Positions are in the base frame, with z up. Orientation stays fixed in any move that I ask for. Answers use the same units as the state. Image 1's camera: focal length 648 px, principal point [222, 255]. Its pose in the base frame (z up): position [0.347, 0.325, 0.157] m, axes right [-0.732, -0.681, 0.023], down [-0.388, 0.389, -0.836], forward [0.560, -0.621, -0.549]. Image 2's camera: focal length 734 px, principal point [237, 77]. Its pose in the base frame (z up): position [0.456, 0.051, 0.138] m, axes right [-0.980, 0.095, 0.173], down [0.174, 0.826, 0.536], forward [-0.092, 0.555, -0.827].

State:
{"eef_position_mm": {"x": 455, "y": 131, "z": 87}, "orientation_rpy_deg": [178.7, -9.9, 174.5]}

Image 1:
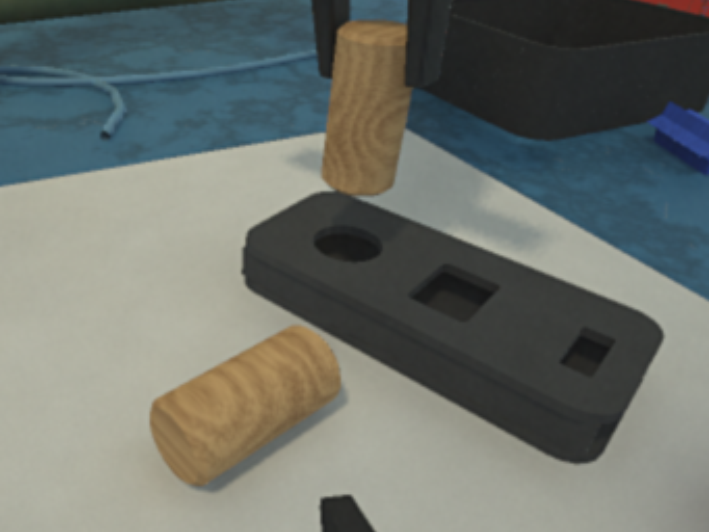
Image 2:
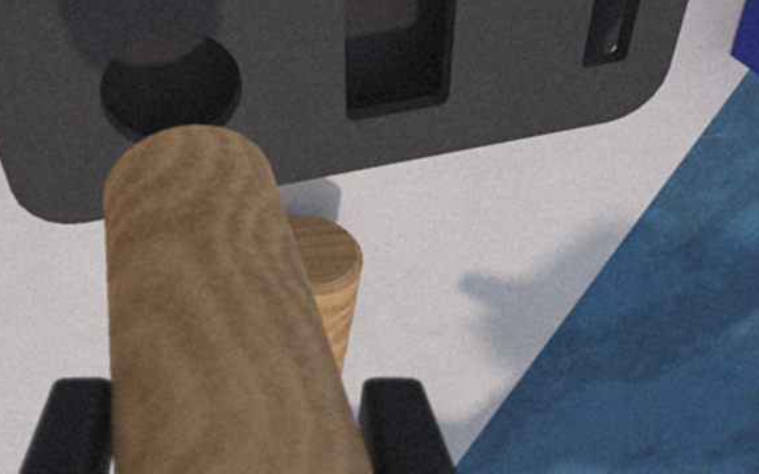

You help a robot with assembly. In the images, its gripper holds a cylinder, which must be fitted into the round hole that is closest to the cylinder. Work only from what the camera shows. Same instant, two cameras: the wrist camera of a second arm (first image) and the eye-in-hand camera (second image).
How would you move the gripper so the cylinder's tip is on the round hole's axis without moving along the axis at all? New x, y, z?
{"x": 455, "y": 131, "z": 87}
